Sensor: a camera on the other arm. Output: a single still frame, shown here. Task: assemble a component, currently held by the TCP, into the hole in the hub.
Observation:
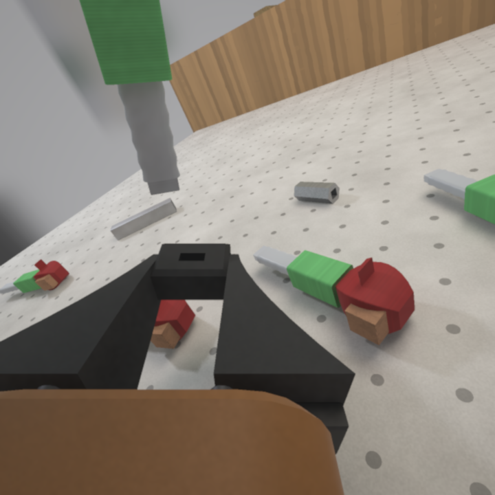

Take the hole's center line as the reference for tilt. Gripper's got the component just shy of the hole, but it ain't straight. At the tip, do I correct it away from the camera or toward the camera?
Toward
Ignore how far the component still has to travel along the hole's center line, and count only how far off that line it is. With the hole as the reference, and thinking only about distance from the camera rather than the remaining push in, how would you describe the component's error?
Further from the camera than the target
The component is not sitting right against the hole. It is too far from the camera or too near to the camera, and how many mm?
Too far from the camera, by 8.2 mm.
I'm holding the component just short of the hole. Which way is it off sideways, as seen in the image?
Left.
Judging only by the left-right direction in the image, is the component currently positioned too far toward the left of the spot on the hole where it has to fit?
Yes
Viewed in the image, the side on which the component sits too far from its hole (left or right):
Left
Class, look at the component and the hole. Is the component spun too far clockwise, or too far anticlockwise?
anticlockwise
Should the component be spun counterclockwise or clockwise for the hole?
Clockwise
